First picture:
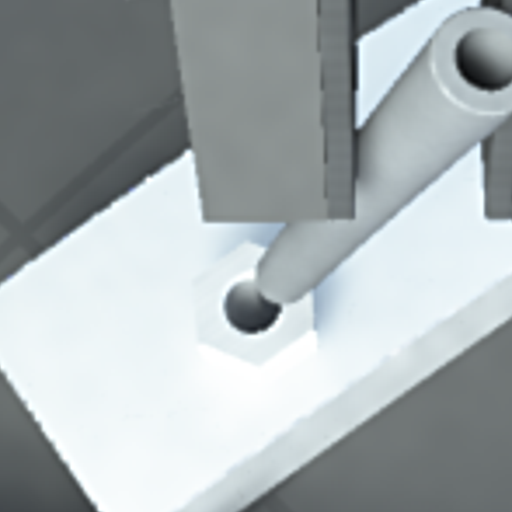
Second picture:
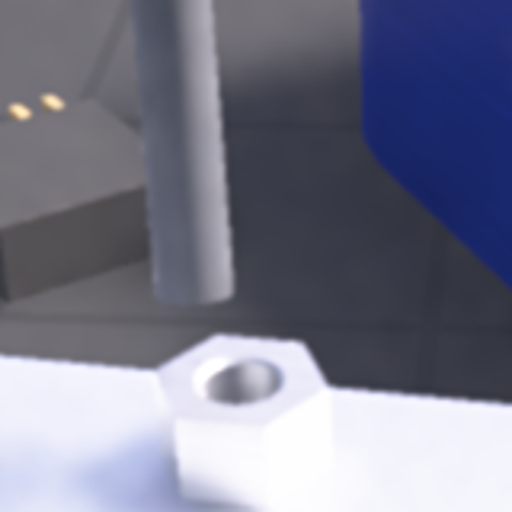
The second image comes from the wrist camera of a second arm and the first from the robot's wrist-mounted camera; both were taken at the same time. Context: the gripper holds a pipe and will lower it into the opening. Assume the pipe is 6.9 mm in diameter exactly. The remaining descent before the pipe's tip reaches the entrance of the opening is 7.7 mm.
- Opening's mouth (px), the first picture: (252, 304)
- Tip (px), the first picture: (284, 275)
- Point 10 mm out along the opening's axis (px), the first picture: (244, 279)
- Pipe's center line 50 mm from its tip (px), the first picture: (371, 180)
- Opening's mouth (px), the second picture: (240, 380)
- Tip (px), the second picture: (194, 294)
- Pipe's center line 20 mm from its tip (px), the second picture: (176, 72)
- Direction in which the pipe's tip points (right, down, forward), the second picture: [0.04, 0.94, 0.32]
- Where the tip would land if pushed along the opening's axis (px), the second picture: (199, 366)
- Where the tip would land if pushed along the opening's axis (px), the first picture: (289, 294)
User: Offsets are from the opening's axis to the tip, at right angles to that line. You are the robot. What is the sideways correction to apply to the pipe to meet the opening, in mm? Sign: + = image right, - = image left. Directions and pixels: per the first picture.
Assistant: -4.6 mm
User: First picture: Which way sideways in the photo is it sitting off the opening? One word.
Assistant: right
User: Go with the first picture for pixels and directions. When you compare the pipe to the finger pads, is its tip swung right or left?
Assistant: Left
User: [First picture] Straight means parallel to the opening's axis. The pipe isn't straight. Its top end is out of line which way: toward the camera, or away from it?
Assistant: toward
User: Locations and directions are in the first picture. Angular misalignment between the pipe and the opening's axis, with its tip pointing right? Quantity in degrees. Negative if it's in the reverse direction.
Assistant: -9.4
